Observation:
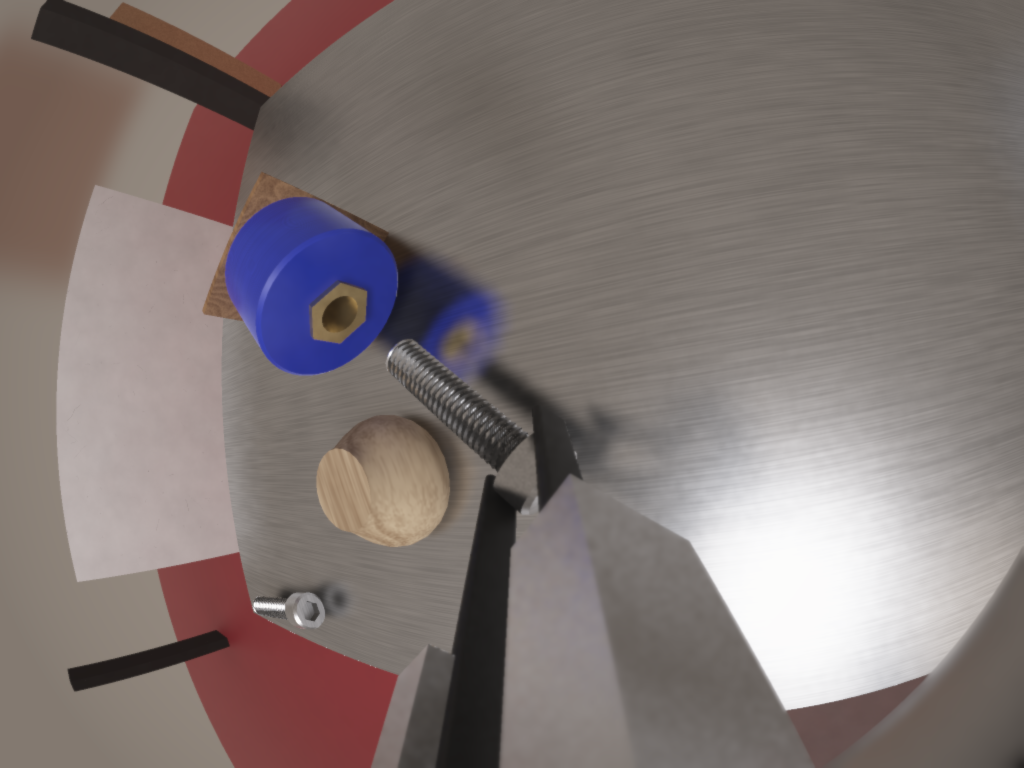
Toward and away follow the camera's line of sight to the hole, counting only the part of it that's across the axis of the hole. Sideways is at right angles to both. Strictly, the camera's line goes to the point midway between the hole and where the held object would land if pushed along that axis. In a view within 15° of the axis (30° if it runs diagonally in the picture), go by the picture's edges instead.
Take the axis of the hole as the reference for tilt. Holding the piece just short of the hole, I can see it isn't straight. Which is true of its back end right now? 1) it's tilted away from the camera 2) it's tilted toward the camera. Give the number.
2

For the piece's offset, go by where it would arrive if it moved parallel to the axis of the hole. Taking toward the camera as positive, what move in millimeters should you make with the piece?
11.7 mm

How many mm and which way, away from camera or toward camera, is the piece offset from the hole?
11.7 mm away from the camera.

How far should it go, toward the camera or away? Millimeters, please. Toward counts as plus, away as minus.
+11.7 mm
